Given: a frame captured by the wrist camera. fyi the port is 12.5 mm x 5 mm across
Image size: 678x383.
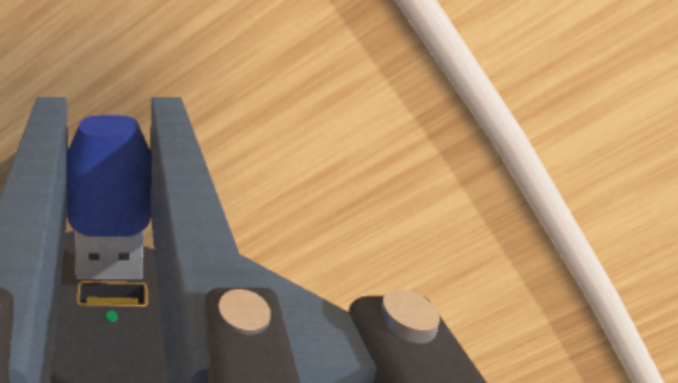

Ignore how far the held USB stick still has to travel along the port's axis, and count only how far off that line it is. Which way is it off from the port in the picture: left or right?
Left

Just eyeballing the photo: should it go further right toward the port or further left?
It should go further right.

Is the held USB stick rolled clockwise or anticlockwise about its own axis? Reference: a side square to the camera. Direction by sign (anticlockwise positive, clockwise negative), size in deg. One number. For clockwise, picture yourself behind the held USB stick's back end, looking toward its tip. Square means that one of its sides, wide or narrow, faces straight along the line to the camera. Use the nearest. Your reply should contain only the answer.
-0.1

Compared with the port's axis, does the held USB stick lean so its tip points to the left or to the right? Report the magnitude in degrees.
0.1° right
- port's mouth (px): [112, 293]
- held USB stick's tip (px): [109, 270]
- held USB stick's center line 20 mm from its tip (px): [109, 182]
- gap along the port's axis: 6.2 mm
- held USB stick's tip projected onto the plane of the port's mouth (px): [109, 296]
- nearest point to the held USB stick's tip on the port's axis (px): [112, 268]
